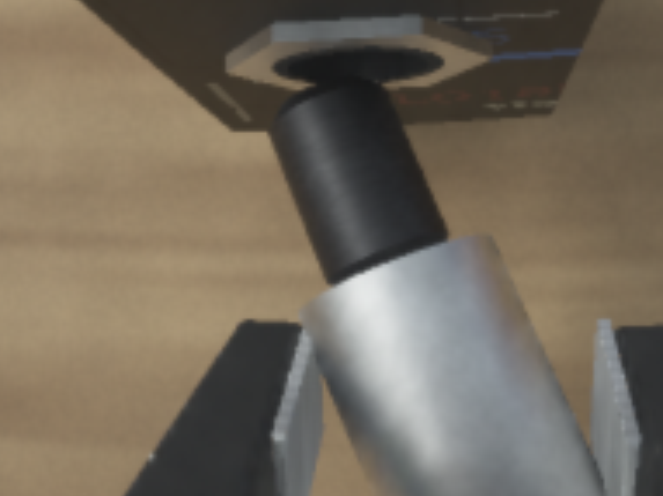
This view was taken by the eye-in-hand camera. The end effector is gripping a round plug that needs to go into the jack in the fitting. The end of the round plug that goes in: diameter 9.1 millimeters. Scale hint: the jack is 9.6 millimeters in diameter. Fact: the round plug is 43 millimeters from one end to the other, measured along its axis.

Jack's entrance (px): (358, 66)
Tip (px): (321, 96)
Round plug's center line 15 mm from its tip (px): (401, 290)
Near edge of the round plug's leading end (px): (318, 82)
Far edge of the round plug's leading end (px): (324, 109)
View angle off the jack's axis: 77.4°
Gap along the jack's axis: 1.3 mm
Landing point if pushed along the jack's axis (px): (320, 79)

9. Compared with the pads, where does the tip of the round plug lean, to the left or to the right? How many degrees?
Left, 23.9°

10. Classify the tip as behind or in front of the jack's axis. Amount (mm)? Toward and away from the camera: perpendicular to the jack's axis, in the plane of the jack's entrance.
Behind, 3.8 mm

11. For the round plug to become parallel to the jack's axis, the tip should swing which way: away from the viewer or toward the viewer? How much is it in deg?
Toward, 7.7°

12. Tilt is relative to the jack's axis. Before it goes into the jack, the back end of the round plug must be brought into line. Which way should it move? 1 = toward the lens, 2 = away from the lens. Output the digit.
2
